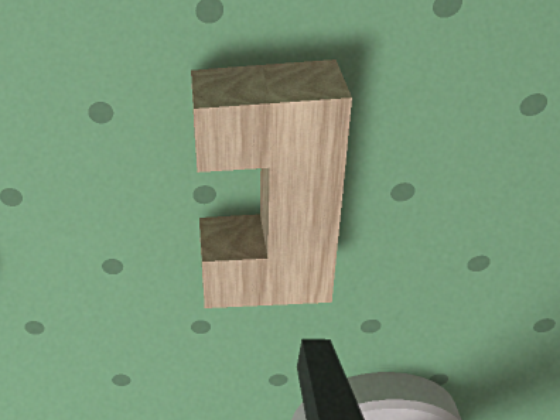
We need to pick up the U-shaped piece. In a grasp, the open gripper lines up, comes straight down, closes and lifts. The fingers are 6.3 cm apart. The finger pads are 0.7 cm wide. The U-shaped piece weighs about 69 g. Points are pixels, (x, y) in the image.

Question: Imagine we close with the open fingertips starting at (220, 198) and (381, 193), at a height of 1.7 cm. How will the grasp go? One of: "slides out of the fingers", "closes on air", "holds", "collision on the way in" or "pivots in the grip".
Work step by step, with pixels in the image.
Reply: Way in: clear.
The fingers overlap it by 1.1 cm from their tips.
Width at the pads: 2.7 cm
Once gripped, the pads press on it head-on.
Weight: about 69 g
Center of mass: (275, 192), 0.9 cm horizontally from the middle of where it's gripped
The pads can hold that.
Answer: holds
